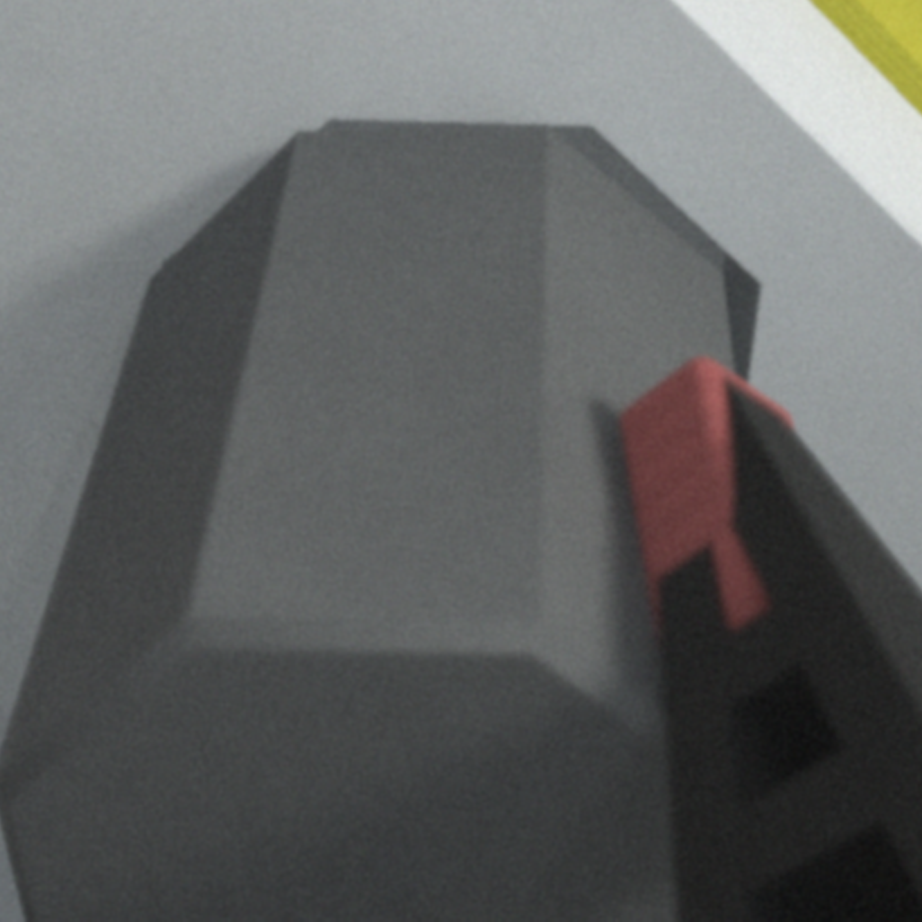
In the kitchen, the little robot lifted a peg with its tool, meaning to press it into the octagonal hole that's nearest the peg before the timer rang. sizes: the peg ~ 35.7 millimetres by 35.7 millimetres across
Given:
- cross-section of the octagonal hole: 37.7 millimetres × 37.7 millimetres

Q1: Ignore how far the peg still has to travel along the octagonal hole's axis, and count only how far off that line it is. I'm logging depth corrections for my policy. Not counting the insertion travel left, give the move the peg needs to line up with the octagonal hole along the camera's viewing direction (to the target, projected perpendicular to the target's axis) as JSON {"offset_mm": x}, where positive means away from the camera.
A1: {"offset_mm": 1.1}

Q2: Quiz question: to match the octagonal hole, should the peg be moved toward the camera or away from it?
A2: Away from it

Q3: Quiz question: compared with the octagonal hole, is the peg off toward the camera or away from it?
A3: Toward it

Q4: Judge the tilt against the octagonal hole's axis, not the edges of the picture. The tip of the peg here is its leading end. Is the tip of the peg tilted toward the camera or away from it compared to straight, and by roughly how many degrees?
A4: Away from the camera, 2°

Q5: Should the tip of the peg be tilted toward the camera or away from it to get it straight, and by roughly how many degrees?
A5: Toward the camera, 2°

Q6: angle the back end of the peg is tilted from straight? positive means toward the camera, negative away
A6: +2°

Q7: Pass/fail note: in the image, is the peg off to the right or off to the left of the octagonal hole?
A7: Off to the left
